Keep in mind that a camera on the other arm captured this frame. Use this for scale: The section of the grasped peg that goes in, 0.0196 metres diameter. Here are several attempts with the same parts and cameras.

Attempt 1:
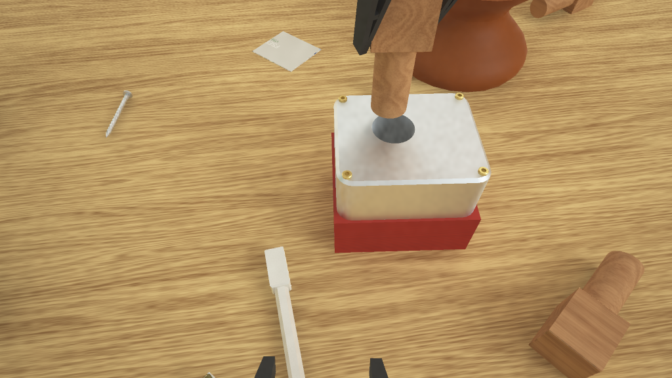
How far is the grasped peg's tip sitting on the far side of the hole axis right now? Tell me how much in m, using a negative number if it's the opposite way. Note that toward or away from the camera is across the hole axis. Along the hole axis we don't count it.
0.0052

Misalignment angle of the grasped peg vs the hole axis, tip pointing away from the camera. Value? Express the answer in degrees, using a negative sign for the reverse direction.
0

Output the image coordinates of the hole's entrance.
(393, 127)

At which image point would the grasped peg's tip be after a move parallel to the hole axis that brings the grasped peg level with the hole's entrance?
(386, 120)

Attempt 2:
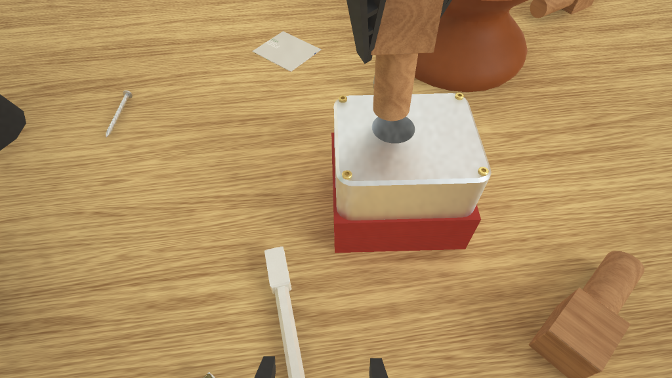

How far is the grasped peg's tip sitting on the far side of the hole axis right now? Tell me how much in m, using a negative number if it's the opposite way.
0.0018

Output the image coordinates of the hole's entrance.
(393, 127)

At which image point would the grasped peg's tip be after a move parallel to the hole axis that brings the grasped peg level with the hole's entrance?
(388, 124)

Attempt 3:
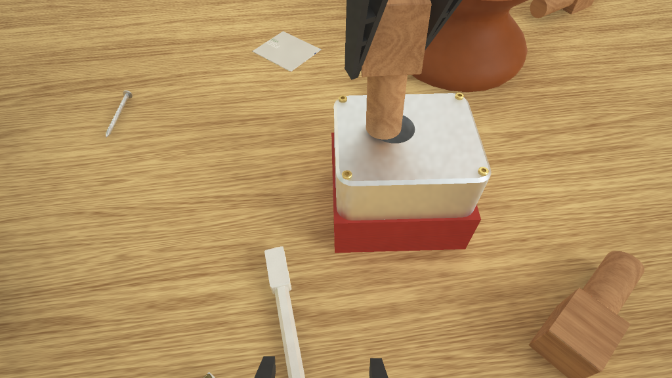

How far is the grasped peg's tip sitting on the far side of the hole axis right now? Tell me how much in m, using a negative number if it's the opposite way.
-0.0014

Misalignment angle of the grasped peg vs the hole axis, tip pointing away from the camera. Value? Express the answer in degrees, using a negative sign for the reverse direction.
-3

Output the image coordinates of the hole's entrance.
(393, 127)

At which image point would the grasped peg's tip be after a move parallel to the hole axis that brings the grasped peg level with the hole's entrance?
(383, 128)
